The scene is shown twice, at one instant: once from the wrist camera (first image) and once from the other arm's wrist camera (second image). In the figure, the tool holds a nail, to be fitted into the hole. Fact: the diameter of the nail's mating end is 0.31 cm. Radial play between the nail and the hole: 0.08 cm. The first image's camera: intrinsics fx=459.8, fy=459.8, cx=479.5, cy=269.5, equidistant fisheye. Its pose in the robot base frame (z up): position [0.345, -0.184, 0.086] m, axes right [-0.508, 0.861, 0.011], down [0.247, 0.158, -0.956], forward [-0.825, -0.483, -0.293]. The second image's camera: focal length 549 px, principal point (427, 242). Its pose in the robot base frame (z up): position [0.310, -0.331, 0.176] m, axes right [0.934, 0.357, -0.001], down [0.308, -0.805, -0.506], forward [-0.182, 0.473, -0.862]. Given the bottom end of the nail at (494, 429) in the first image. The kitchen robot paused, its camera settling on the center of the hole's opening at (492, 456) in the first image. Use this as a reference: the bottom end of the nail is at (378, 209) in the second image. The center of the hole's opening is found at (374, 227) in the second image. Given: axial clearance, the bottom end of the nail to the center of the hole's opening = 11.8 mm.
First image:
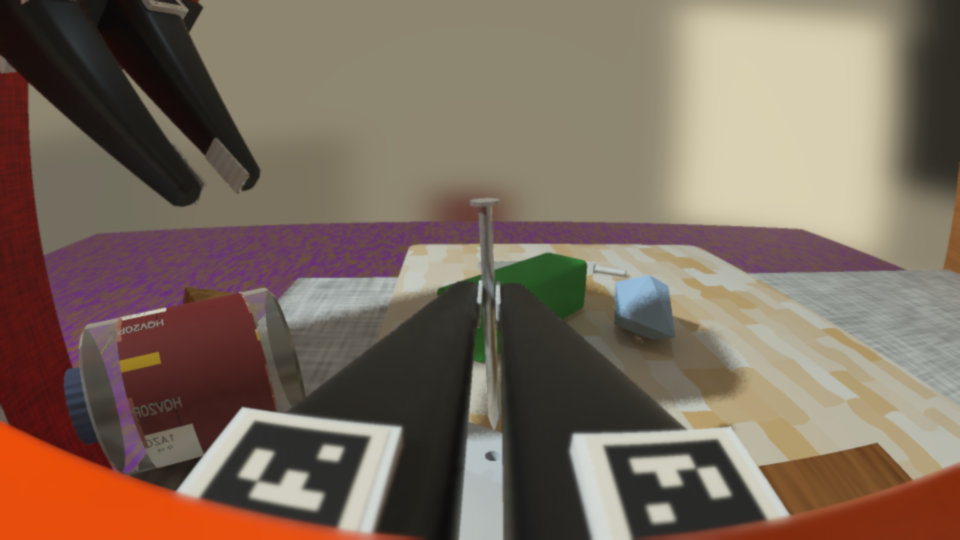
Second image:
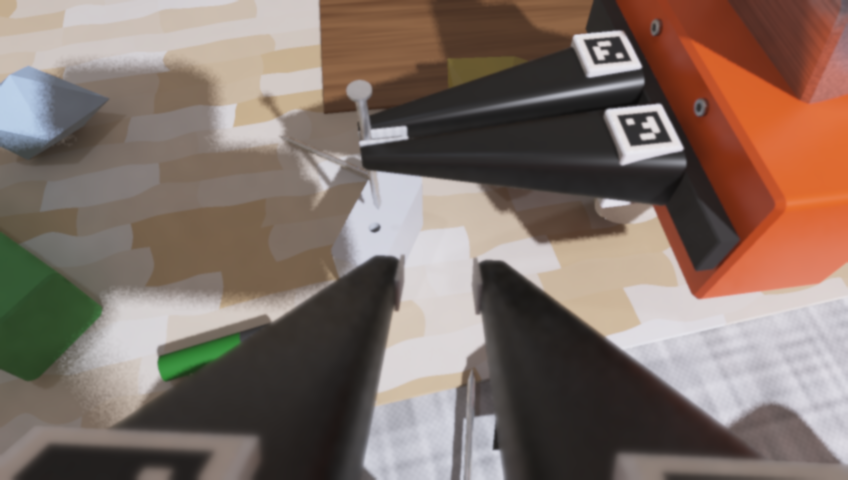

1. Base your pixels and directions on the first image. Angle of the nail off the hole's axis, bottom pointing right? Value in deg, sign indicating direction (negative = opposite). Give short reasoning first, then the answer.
Bottom at (494, 429)
50 mm back along its center line: (487, 253)
If it were straight, that would be at (499, 253)
The difference has a component of 12.3 px left
At about 4.28 px/mm, that's 12.3 / 4.28 = 2.9 mm
Its top leans asin(2.9 / 50) = 3° that way, so its bottom points right
Answer: 3
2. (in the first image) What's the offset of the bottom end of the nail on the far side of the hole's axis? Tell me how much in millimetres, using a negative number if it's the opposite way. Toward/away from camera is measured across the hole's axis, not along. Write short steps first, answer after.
The first image: bottom at (494, 429), hole at (492, 456)
The second image: bottom at (378, 209), hole at (374, 227)
Let g be the gap along the axis, d the offset away from the first image's camera, and s the offset to the right in the first image
s ≈ 0.2 mm
In the first image it looks 7.5 mm out along the axis: 0.76 g + 0.65 d = 7.5
In the second image it looks 2.4 mm across the axis (right is positive): -1.0 d + 0.06 s = 2.4
Solving: g = 11.9 mm, d = -2.4 mm
Answer: -2.4
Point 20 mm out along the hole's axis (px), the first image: (494, 400)
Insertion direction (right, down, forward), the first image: [-0.01, 0.96, 0.29]
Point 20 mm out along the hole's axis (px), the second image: (369, 197)
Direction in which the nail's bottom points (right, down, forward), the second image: [0.00, 0.46, 0.89]
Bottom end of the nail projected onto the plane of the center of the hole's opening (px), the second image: (380, 226)
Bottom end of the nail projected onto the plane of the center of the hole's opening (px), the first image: (493, 461)
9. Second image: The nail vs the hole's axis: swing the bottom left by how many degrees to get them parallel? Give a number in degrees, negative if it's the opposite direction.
1
